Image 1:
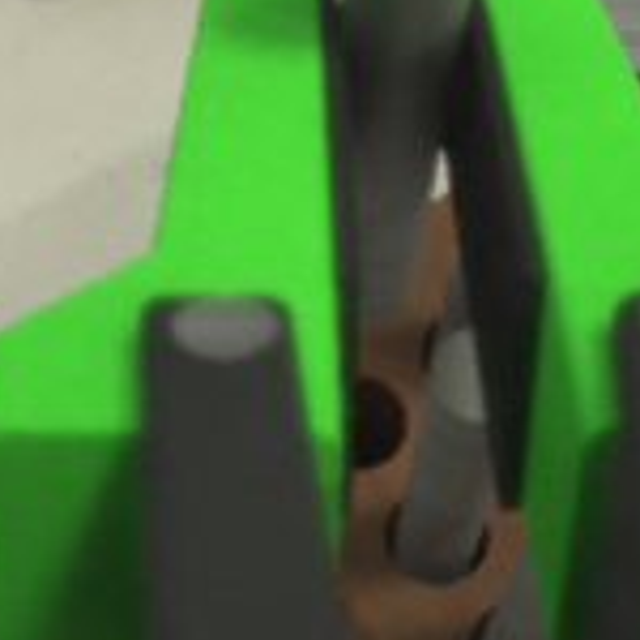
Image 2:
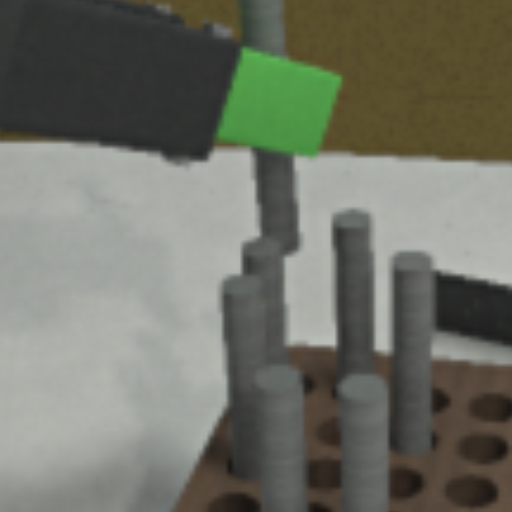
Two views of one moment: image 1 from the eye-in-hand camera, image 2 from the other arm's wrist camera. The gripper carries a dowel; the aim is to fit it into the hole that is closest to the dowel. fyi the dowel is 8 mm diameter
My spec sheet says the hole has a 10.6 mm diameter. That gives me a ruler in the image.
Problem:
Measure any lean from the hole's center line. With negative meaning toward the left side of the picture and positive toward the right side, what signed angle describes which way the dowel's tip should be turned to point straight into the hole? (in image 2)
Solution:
-2°

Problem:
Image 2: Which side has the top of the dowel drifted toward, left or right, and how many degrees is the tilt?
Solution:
Left, 2°

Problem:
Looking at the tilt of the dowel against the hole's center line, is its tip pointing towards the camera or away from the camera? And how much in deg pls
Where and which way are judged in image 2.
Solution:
Away, 2°

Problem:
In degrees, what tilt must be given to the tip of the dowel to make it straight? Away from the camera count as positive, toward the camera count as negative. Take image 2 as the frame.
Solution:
-2°
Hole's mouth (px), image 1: [356, 422]
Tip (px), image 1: [368, 279]
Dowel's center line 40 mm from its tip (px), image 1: [401, 24]
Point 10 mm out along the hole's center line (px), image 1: [360, 384]
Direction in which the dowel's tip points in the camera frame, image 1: [0.01, 0.55, 0.84]
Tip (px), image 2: [281, 246]
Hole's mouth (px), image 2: [289, 385]
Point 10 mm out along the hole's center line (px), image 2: [287, 345]
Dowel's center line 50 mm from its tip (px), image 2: [260, 15]
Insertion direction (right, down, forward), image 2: [0.08, 0.82, 0.56]
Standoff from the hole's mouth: 33.3 mm
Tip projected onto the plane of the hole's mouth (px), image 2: [288, 385]
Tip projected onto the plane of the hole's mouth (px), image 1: [353, 423]
